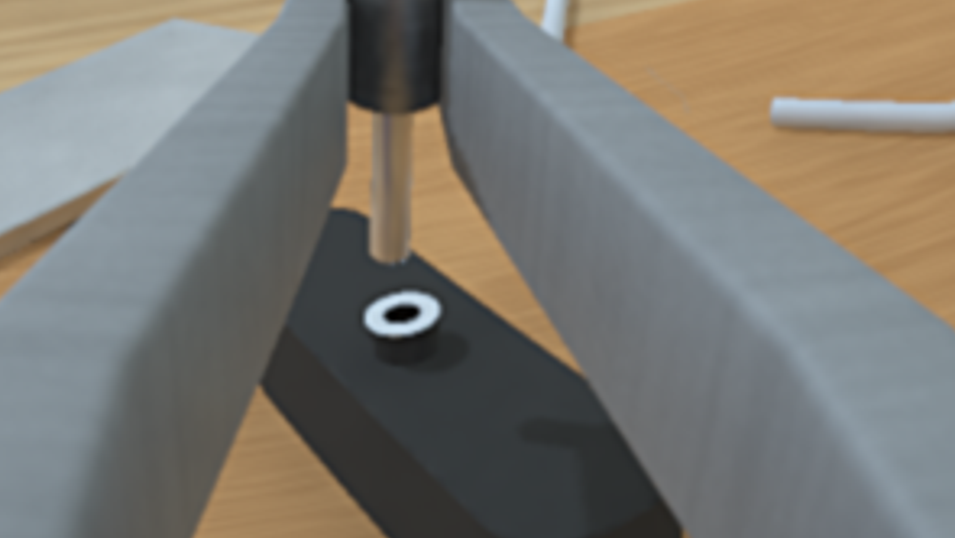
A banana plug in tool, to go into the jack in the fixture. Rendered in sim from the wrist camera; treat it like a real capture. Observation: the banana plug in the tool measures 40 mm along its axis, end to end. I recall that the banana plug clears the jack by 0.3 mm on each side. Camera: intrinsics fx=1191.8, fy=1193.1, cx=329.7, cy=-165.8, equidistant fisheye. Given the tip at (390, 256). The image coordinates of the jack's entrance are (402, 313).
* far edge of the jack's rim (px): (400, 303)
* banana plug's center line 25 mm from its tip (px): (394, 27)
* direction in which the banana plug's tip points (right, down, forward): [0.00, 0.98, 0.18]
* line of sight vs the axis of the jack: 57 degrees
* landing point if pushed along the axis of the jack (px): (409, 368)
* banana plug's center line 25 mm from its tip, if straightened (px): (351, 30)
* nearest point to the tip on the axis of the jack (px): (383, 207)

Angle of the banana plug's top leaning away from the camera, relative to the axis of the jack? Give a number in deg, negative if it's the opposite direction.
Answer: -1

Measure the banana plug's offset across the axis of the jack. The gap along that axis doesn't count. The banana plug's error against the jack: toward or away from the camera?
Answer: Toward

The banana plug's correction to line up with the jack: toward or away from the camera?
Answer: Away
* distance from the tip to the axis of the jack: 11.0 mm
